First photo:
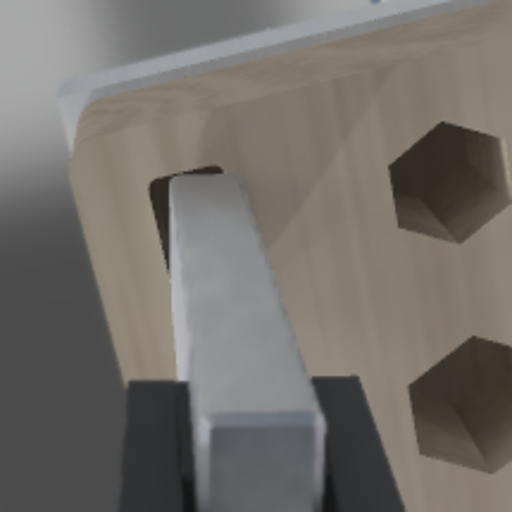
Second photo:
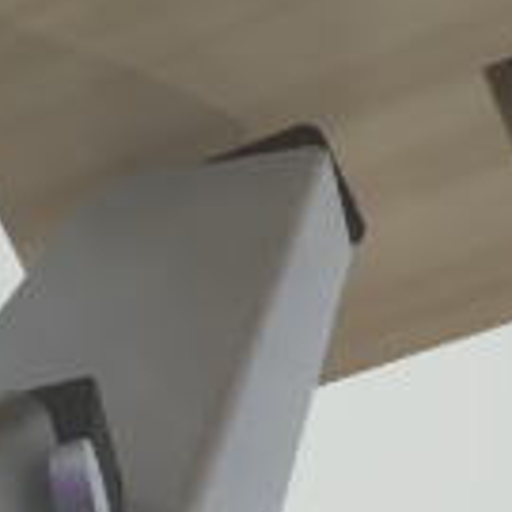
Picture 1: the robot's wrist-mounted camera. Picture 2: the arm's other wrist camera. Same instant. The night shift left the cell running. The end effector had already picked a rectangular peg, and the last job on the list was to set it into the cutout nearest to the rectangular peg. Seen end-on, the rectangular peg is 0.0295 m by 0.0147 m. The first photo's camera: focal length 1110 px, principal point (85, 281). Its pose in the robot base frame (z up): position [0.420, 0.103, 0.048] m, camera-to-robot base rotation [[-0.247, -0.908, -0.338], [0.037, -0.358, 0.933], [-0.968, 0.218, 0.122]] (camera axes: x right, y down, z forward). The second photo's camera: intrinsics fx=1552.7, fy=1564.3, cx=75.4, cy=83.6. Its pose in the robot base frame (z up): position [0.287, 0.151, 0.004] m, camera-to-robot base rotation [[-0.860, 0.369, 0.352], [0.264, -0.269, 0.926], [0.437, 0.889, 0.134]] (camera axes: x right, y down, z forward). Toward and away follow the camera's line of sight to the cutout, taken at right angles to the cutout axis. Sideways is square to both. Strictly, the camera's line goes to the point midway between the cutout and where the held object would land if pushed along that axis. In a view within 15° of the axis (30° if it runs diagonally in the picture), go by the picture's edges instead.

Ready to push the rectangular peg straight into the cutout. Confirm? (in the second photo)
Not yet. Roll the rectangular peg 11.9 deg anticlockwise, as seen from its back end. Shift the rectangular peg 0.9 mm to the right and 0.7 mm away from the viewer. Then guide it straight in.
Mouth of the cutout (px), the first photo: (199, 241)
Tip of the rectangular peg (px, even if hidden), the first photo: (205, 241)
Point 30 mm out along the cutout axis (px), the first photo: (209, 293)
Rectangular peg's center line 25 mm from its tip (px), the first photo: (213, 284)
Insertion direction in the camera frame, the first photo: [0.04, -0.36, 0.93]
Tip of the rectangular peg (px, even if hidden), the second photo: (220, 219)
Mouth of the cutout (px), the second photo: (226, 223)
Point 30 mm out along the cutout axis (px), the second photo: (175, 327)
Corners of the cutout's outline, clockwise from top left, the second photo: (86, 208), (315, 117), (372, 239), (142, 322)
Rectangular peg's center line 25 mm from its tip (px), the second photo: (178, 302)
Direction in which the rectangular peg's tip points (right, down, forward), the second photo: [0.26, -0.27, 0.93]
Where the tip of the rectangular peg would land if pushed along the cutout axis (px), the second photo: (222, 215)
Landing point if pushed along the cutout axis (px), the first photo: (205, 239)
